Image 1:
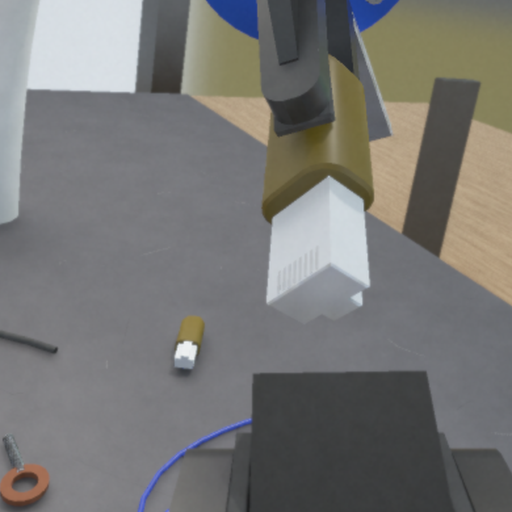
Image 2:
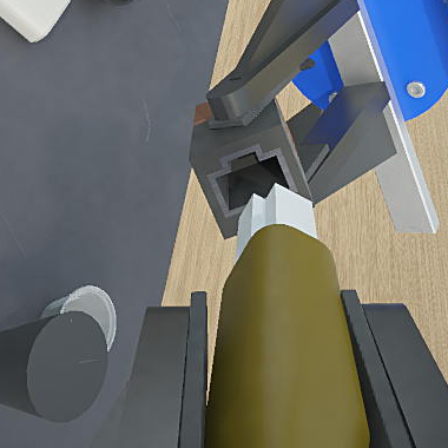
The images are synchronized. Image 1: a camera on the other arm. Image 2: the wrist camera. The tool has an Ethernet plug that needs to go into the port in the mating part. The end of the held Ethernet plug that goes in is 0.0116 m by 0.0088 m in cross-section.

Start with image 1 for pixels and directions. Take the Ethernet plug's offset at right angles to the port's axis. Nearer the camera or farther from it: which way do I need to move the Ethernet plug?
Farther from it.

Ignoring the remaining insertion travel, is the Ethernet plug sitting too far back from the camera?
No.

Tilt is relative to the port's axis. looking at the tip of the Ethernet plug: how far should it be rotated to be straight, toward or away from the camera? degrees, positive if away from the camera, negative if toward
+4°

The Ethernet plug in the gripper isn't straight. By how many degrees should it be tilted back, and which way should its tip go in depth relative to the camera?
4°, tip away from the camera

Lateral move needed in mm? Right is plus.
1.1 mm

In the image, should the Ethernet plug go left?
No

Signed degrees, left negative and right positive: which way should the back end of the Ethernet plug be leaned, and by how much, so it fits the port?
-3°

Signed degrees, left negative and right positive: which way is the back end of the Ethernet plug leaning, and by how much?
+3°

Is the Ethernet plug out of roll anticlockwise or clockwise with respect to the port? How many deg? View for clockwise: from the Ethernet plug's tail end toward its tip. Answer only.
anticlockwise, 41°
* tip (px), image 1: [316, 296]
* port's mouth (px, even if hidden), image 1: [333, 408]
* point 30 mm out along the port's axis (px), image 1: [318, 201]
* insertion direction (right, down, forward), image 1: [0.02, 0.70, -0.71]
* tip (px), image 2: [276, 220]
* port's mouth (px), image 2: [252, 183]
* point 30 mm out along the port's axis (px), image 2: [265, 293]
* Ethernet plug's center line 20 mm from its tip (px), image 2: [278, 302]
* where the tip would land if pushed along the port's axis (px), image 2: [269, 184]
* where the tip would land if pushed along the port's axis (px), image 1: [323, 397]
